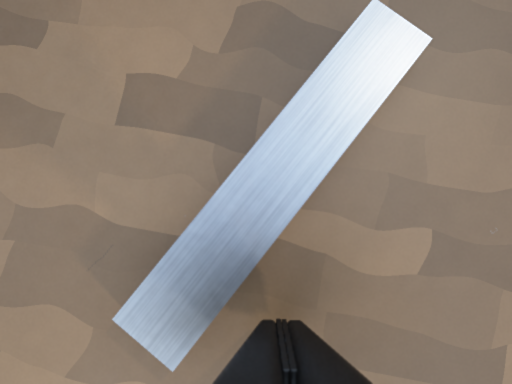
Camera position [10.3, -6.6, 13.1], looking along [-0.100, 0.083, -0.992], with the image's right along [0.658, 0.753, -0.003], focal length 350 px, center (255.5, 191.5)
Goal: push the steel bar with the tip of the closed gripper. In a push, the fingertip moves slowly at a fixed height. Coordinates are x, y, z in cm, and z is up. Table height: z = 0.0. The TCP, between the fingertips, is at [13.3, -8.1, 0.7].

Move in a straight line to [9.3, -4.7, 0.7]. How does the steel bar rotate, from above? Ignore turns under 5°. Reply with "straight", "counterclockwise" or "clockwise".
clockwise
